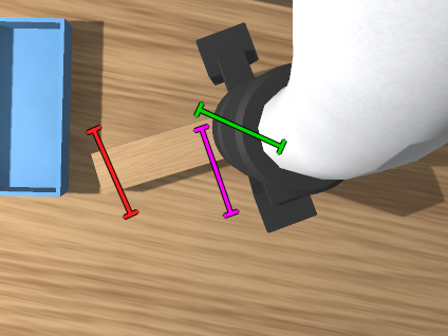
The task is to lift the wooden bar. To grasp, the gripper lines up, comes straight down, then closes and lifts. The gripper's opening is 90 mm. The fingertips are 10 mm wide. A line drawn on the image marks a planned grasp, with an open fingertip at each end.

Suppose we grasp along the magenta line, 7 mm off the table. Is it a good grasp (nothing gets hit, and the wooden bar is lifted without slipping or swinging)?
No.
